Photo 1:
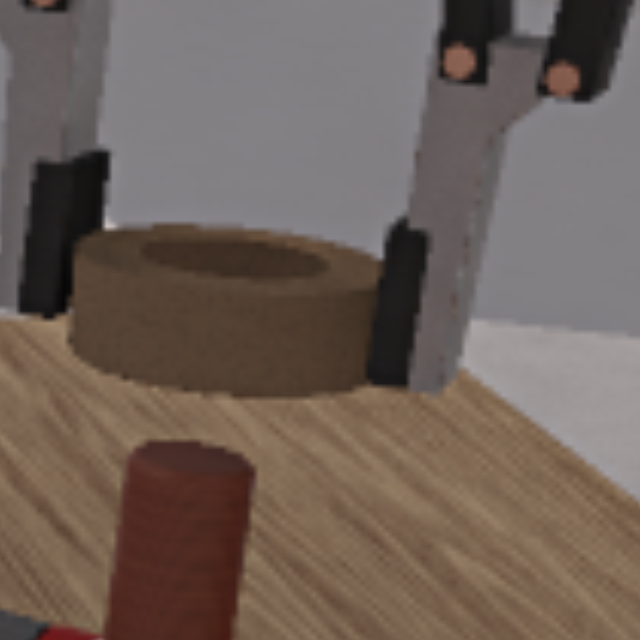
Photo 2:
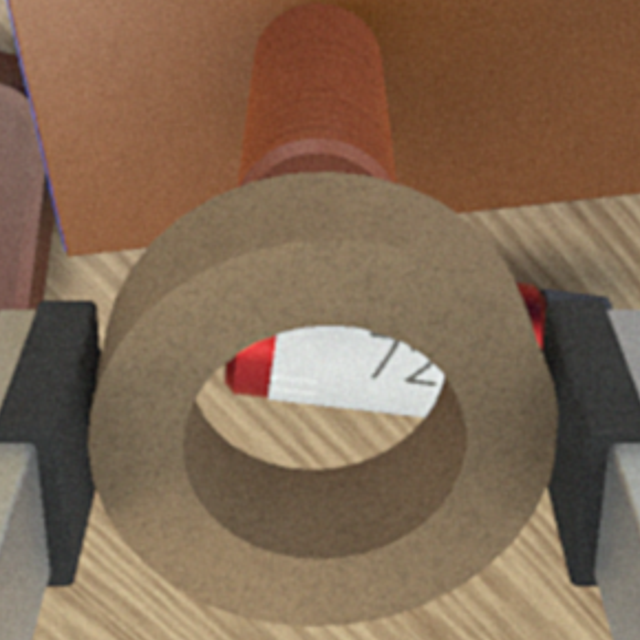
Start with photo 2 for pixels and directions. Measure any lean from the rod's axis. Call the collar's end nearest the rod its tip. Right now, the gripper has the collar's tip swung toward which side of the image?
Left
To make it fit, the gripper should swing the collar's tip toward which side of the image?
Right
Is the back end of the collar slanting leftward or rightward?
It slants rightward.
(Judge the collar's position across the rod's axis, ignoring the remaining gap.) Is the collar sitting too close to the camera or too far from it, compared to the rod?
Too far
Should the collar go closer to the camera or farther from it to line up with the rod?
Closer
